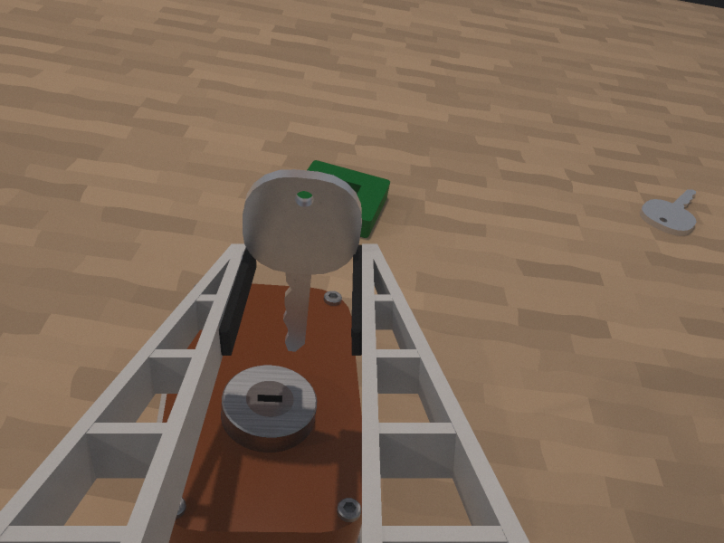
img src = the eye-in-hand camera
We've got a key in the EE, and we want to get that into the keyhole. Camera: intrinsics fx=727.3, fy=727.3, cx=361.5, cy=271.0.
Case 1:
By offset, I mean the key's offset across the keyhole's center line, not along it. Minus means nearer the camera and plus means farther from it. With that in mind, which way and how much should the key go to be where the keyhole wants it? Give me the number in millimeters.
-7.1 mm
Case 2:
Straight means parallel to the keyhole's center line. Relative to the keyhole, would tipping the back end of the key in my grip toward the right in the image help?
Yes
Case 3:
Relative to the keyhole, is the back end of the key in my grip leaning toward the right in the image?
No
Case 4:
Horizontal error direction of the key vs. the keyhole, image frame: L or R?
R
